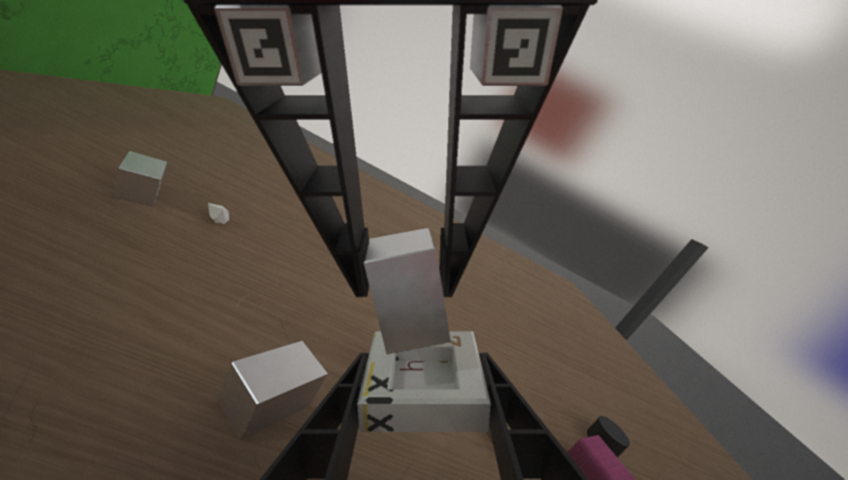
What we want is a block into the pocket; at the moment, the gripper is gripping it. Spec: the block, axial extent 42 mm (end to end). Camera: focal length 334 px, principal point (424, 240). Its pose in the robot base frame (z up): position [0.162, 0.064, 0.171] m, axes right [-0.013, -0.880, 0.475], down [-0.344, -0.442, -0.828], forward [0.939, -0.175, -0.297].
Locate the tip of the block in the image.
(416, 330)

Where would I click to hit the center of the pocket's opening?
(423, 365)

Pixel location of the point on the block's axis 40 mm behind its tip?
(400, 247)

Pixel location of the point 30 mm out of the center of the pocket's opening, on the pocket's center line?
(423, 307)

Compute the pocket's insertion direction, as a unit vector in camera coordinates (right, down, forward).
[0.00, 0.94, 0.33]

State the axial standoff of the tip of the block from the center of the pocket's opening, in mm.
17 mm

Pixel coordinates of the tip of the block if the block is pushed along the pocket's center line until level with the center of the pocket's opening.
(417, 362)

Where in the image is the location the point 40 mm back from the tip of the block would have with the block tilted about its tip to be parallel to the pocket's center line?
(416, 245)

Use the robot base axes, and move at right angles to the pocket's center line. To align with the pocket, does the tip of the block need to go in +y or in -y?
-y

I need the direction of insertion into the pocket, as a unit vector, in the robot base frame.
[-0.02, -0.48, -0.88]

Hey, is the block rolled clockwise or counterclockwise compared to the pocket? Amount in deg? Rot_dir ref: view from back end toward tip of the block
counterclockwise, 5°

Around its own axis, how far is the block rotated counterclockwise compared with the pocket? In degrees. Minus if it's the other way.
5

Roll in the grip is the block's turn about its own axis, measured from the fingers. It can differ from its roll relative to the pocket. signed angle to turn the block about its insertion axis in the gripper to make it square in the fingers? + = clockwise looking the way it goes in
+5°

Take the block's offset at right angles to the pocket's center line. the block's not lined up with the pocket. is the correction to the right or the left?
to the right

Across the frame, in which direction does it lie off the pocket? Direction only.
left

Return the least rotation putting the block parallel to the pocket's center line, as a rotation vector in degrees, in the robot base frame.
[9, 0, 0]

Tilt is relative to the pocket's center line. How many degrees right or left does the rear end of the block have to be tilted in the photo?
9° right.

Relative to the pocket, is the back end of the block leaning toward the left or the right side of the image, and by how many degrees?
Toward the left side, 9 degrees

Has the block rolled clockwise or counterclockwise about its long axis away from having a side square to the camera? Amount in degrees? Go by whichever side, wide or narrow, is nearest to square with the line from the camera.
clockwise, 3°

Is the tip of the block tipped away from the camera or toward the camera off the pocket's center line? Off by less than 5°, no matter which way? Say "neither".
neither

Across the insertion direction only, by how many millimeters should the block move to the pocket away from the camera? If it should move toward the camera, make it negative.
-1 mm

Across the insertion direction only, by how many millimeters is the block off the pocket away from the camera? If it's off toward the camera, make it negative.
+1 mm
